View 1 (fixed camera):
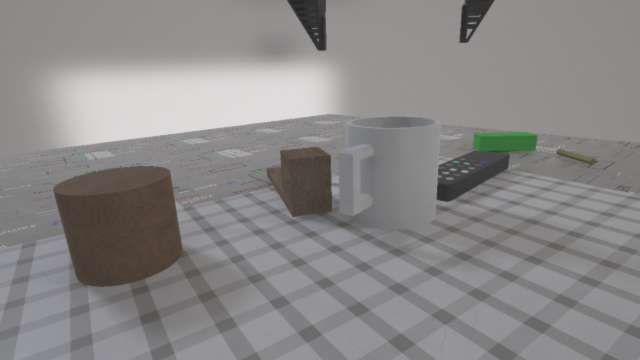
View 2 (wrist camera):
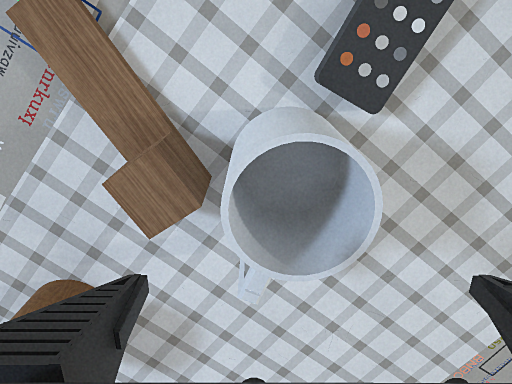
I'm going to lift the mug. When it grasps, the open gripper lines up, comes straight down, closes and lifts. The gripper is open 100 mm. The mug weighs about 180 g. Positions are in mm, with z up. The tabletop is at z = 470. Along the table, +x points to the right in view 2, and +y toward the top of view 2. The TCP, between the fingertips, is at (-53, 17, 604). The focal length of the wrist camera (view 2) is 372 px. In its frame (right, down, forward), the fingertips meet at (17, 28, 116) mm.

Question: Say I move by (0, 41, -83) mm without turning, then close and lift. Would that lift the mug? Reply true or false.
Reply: false

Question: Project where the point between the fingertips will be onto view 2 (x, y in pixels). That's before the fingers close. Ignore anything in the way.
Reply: (290, 108)

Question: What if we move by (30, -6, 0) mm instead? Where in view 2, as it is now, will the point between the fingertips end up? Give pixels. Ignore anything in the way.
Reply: (401, 300)

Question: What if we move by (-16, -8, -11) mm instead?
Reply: (257, 284)

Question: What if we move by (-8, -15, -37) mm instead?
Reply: (277, 261)

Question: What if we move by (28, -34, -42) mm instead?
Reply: (355, 293)

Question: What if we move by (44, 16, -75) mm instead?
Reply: (380, 163)

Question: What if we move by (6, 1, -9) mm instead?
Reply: (323, 263)

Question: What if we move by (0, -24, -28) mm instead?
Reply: (297, 291)
